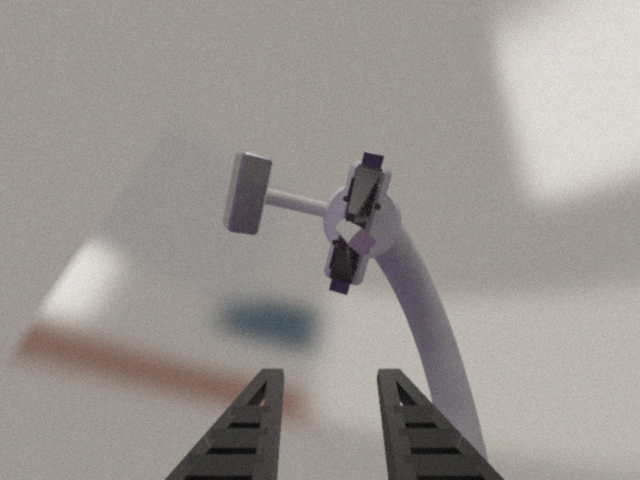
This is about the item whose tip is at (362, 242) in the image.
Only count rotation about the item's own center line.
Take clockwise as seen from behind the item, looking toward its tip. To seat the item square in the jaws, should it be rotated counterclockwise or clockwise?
clockwise
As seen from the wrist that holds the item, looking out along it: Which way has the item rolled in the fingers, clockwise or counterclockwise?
counterclockwise
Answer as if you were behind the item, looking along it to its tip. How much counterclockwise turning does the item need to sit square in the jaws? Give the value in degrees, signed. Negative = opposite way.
-28
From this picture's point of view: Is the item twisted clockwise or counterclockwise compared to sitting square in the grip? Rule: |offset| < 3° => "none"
clockwise
